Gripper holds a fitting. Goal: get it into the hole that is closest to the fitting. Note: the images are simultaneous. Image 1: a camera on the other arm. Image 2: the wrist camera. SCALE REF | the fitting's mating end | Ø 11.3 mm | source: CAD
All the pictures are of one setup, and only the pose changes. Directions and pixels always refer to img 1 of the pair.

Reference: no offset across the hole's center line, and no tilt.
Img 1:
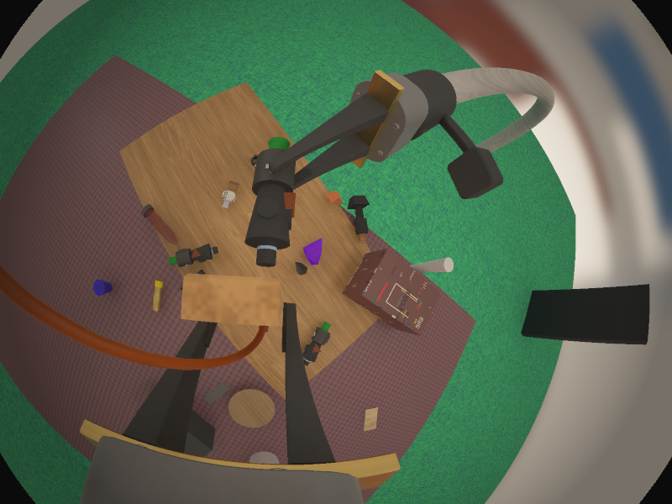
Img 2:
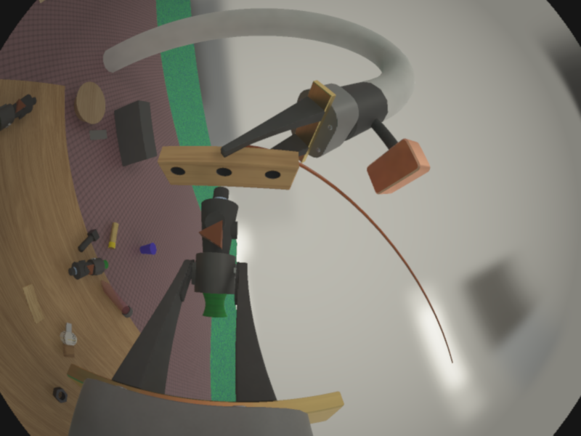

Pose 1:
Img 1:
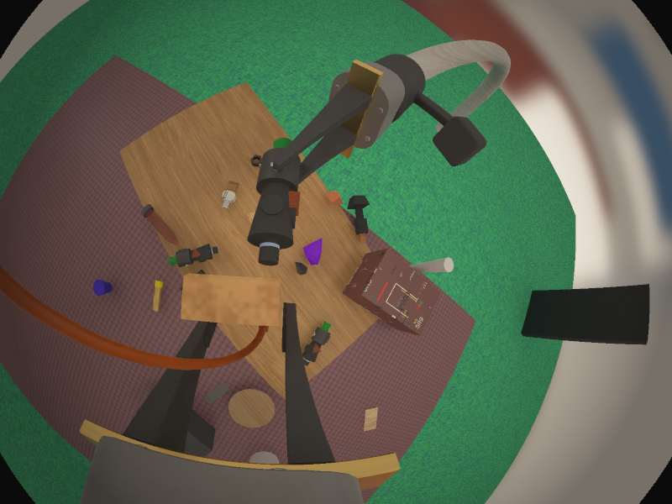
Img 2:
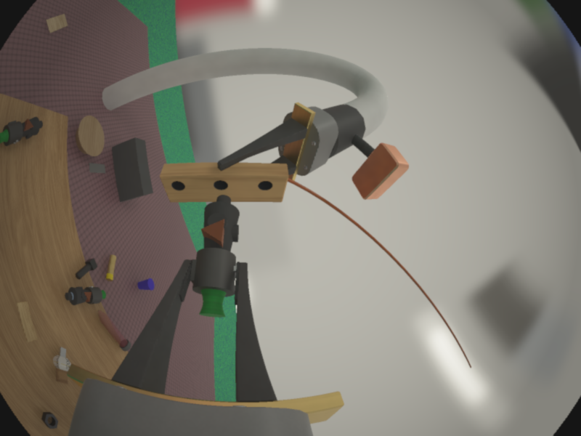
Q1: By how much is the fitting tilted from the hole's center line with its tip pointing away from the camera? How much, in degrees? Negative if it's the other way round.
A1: -3
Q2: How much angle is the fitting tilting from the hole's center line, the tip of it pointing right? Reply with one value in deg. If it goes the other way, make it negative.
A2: -2
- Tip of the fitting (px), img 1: (268, 263)
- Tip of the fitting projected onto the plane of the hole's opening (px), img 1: (266, 291)

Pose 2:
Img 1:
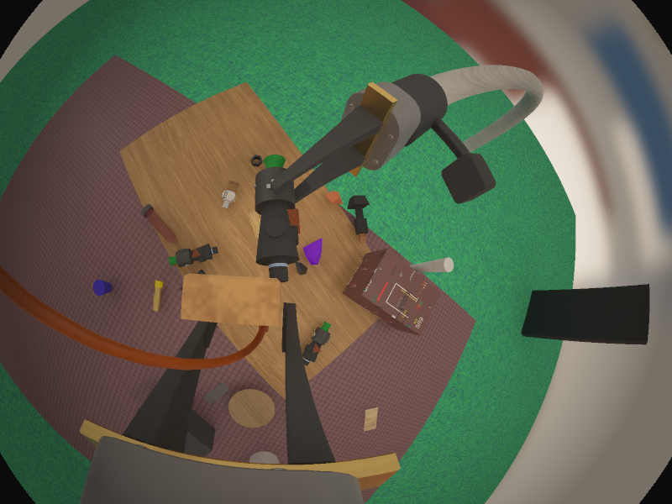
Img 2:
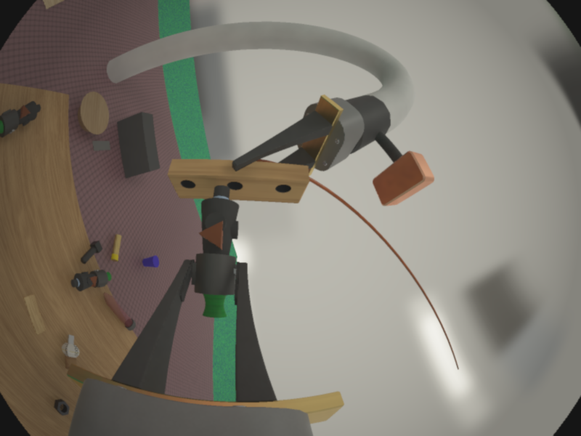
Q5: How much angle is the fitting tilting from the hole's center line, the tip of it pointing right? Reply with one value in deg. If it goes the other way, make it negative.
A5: +7
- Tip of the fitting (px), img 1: (279, 281)
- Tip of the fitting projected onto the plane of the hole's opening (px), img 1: (278, 293)

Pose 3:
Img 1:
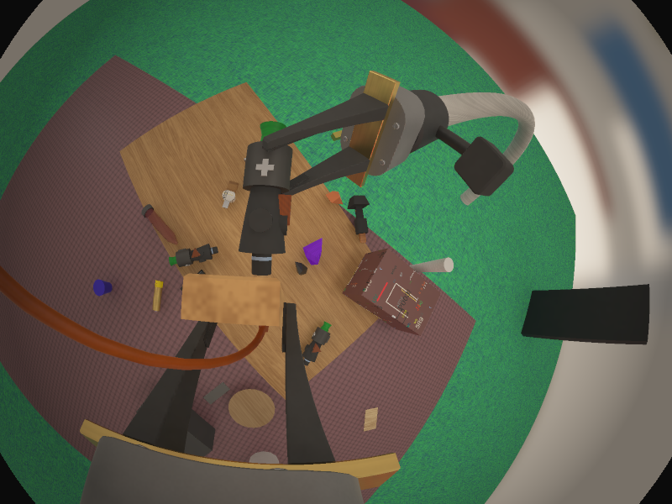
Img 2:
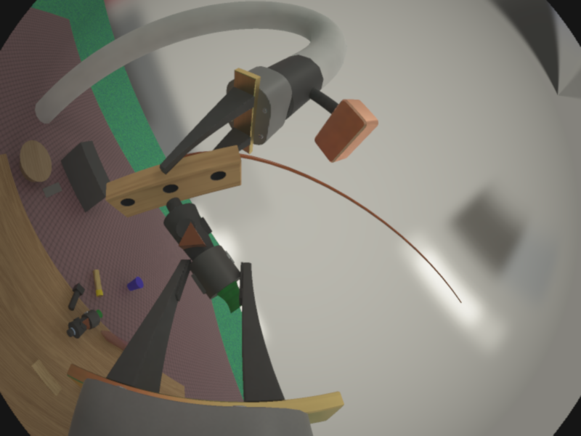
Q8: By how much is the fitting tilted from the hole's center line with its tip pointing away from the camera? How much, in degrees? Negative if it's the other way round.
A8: +19
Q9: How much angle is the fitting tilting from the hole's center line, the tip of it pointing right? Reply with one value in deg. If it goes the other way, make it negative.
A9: +2
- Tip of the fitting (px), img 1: (261, 273)
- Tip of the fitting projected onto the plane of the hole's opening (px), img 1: (260, 291)
